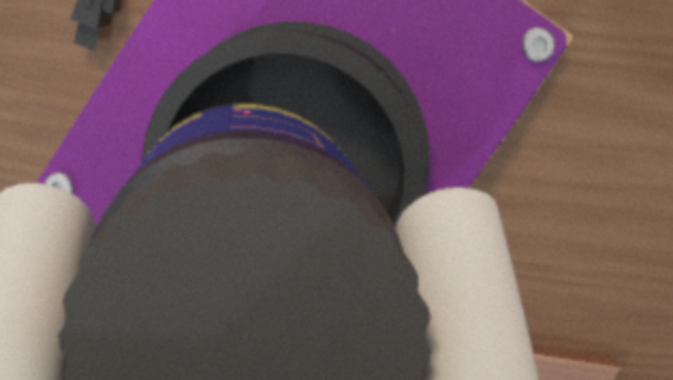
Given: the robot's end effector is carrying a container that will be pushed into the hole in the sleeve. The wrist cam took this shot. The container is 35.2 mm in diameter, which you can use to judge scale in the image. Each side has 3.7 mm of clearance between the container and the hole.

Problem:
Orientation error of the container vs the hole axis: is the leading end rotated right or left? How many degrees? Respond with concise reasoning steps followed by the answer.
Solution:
Leading end at (245, 212)
50 mm back along its center line: (245, 346)
If it were straight, that would be at (150, 339)
The difference has a component of 93.1 px right
At about 10.74 px/mm, that's 93.1 / 10.74 = 8.7 mm
Its rear end leans asin(8.7 / 50) = 10° that way, so its leading end points left
So: left, 10°

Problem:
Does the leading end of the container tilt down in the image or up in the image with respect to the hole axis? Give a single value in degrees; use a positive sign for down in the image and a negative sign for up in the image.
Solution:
0

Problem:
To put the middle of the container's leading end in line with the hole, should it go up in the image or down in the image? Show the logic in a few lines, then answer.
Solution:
Leading end at (245, 212), hole at (279, 177)
Gap along the axis ≈ 12.5 mm
Pushed straight in, it lands at (258, 194)
Its miss has a component of 18.3 px down in the image
Scale that way ≈ 5.62 px/mm
Offset = 18.3 / 5.62 = 3.3 mm
So: up

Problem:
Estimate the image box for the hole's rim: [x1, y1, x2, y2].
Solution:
[160, 53, 404, 293]

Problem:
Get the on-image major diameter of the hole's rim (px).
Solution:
245 px

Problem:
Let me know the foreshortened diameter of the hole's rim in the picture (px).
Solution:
237 px

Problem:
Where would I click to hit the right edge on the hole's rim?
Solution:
(404, 179)
